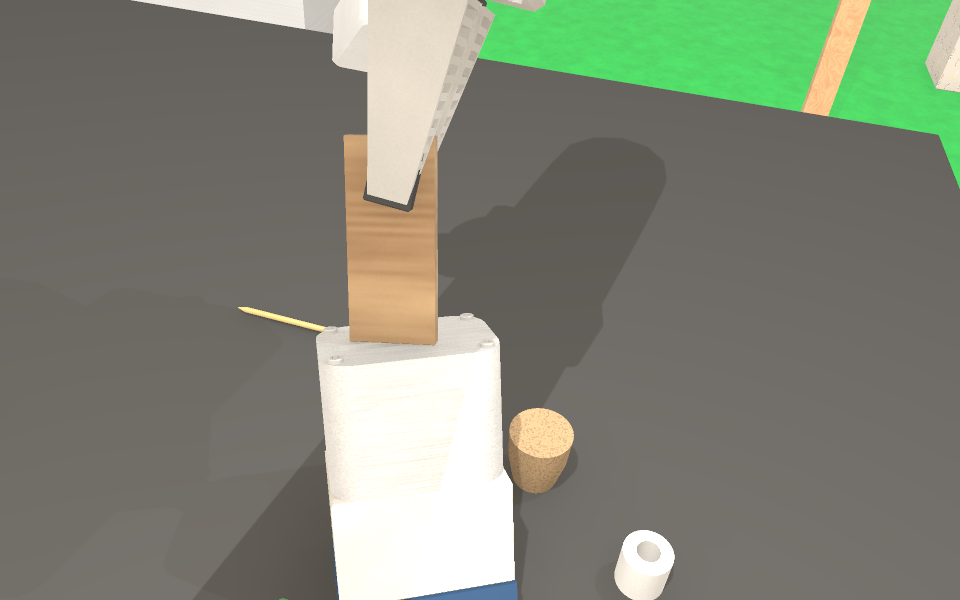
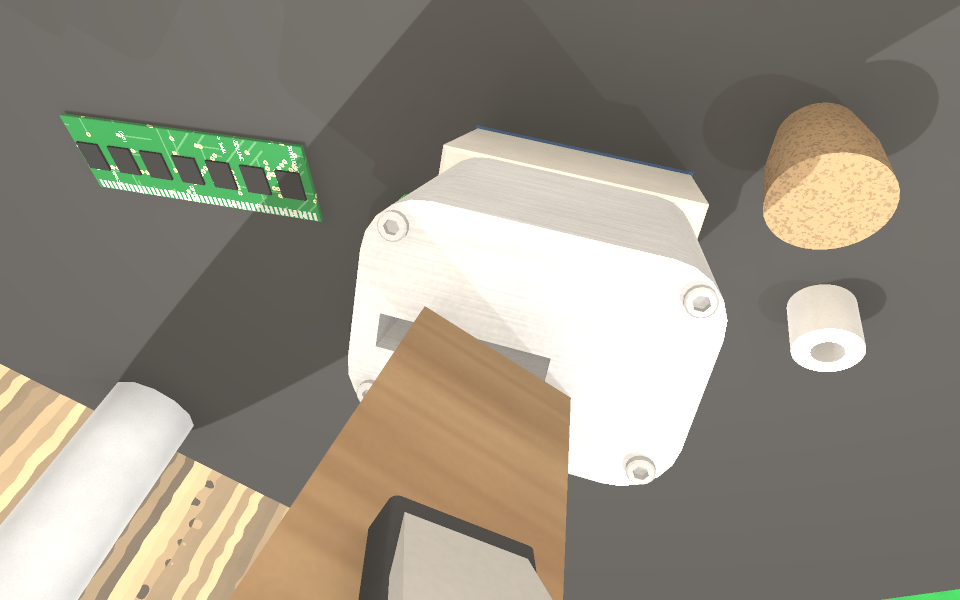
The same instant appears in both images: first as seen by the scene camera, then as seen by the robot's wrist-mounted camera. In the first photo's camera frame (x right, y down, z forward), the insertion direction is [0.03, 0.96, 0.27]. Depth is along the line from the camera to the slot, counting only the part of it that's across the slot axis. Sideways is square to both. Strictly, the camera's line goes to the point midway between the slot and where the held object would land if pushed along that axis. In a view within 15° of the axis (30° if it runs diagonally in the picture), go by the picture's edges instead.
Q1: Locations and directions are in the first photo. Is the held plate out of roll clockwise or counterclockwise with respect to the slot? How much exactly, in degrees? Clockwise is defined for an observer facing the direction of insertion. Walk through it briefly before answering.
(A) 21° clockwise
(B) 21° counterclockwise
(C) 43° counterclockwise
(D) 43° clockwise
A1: Across its tip, its midline runs from [352, 339] to [436, 343]
Matched to the slot, that would run from [350, 343] to [436, 338]
So it's rolled about 21° clockwise
Final answer: A
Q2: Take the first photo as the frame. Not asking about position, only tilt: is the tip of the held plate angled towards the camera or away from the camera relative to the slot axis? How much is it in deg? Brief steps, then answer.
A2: Tip at [394, 341]
30 mm back along its center line: [392, 256]
If it were straight, that would be at [388, 256]
The difference has a component of 0.5 px away from the camera
At about 0.63 px/mm, that's 0.5 / 0.63 = 0.8 mm
Its back end leans asin(0.8 / 30) = 2° that way, so its tip points towards the camera
Final answer: 2° towards
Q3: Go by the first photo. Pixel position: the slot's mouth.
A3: [377, 344]
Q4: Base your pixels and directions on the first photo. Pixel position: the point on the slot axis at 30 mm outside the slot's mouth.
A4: [371, 260]
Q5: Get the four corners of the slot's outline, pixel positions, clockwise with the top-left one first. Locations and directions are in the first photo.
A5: [331, 346], [420, 337], [423, 343], [332, 352]
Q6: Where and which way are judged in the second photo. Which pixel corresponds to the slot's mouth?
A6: [460, 352]
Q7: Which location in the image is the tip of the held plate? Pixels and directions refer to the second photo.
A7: [490, 363]
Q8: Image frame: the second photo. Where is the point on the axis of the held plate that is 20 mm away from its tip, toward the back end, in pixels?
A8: [470, 424]
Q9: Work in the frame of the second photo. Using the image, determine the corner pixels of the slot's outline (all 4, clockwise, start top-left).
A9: [379, 313], [550, 358], [542, 391], [375, 346]
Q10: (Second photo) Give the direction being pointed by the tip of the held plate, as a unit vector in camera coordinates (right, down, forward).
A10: [0.16, -0.35, 0.92]
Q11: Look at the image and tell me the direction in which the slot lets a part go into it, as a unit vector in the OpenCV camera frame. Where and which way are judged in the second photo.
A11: [0.21, -0.35, 0.91]
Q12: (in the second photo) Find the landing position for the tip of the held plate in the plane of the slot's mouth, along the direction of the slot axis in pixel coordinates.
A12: [491, 361]
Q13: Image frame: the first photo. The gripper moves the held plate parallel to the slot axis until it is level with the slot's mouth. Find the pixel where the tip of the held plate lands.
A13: [394, 343]
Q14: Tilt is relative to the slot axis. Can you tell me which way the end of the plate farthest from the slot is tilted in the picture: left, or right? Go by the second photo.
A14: Right
